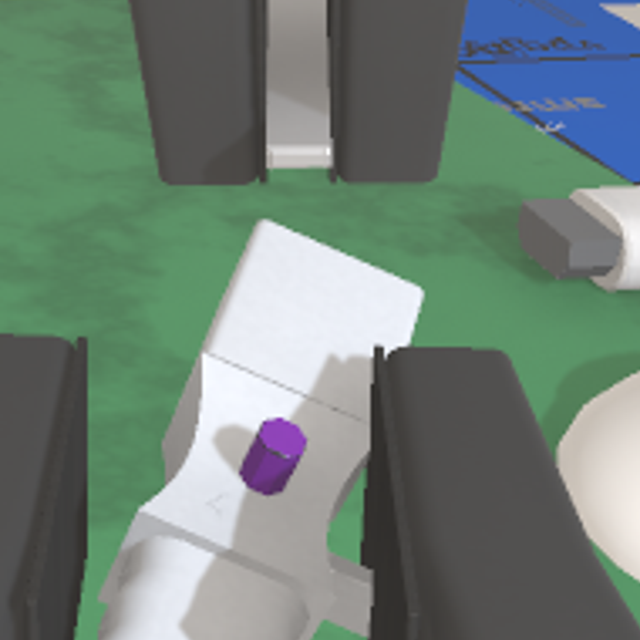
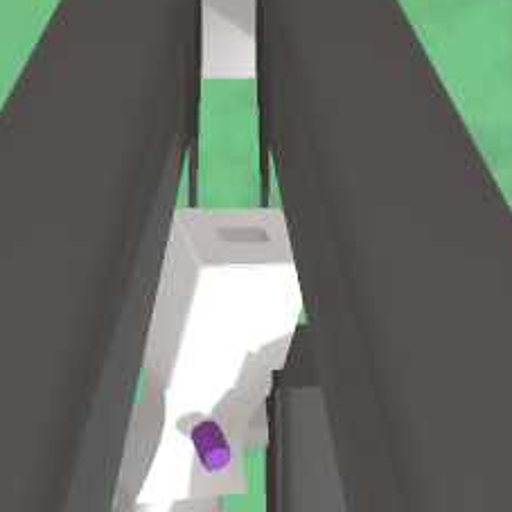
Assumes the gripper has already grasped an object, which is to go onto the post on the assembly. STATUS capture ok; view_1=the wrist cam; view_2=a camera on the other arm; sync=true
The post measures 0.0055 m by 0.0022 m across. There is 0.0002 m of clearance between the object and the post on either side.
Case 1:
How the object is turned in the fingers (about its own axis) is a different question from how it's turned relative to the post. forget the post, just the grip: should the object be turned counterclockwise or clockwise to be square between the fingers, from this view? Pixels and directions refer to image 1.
counterclockwise

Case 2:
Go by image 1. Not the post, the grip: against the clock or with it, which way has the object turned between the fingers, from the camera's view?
with

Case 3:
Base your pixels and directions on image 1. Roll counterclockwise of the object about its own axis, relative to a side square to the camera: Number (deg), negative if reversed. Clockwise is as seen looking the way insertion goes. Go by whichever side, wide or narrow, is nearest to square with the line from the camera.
-6

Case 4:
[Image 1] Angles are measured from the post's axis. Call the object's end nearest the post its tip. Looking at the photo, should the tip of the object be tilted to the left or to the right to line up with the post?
To the left.

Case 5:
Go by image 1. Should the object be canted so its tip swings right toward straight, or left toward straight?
Left

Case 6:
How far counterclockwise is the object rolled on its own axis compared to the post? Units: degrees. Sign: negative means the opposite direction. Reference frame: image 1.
-20

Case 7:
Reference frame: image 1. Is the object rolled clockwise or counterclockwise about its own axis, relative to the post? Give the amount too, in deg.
20° clockwise
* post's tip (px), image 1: (298, 160)
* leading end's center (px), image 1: (320, 298)
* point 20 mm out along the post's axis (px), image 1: (300, 313)
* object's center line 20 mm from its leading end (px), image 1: (257, 475)
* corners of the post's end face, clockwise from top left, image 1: (267, 151), (329, 151), (329, 169), (267, 170)
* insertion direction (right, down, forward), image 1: [0.03, -0.66, 0.75]
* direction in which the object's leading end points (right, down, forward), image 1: [0.26, -0.64, 0.73]
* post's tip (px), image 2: (228, 76)
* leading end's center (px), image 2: (242, 235)
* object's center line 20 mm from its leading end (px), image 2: (201, 383)
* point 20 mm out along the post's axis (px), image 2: (228, 240)
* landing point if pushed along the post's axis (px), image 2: (243, 79)
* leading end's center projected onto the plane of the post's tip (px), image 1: (316, 154)
